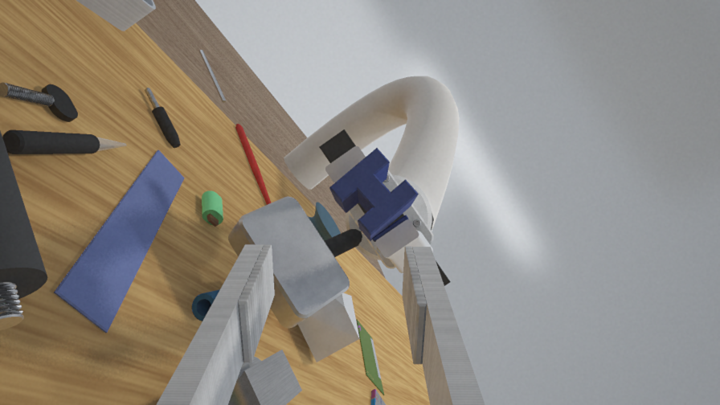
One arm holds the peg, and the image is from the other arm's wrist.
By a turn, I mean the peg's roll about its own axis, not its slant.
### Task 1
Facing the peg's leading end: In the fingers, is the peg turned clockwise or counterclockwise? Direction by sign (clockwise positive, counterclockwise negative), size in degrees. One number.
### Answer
-7
